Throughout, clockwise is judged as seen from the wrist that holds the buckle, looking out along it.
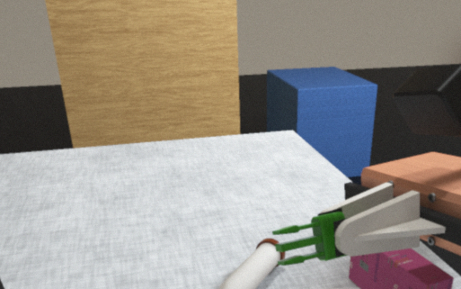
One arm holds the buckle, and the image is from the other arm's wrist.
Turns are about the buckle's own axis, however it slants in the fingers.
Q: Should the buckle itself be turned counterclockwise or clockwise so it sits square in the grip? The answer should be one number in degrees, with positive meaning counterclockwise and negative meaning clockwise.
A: 17
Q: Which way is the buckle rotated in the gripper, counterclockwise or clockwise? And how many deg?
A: 17° clockwise
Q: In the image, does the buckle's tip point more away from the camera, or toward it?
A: Toward
